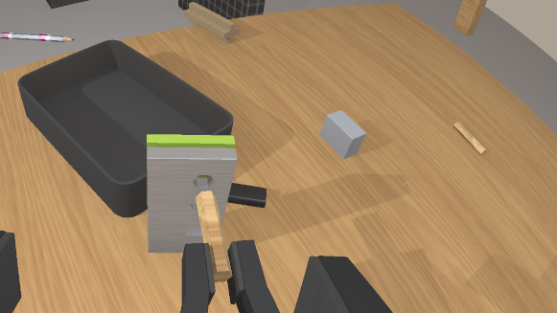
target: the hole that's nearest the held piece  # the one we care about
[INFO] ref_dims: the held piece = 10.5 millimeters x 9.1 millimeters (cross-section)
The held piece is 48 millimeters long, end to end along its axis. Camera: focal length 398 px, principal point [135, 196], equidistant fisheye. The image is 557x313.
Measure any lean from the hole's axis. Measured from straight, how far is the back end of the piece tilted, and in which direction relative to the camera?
3°, toward the camera
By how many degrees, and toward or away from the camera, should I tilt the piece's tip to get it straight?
3 degrees, toward the camera.
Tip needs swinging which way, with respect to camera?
Toward the camera.
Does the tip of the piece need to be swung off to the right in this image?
Yes.
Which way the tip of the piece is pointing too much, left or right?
It points too much to the left.
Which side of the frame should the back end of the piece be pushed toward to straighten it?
Left
